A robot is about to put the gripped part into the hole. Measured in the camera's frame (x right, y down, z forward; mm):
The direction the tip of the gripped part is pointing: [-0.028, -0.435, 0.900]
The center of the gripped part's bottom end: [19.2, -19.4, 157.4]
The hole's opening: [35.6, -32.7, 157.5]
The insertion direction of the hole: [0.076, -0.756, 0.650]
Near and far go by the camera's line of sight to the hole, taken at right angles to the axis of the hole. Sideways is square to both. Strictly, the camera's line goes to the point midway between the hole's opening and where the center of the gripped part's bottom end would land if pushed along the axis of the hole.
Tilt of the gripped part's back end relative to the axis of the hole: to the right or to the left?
right

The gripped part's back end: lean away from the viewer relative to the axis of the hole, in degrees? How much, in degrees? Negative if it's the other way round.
-22

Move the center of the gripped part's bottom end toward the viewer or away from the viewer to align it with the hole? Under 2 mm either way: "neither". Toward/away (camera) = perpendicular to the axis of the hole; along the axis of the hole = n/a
toward

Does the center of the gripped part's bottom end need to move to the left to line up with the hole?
no
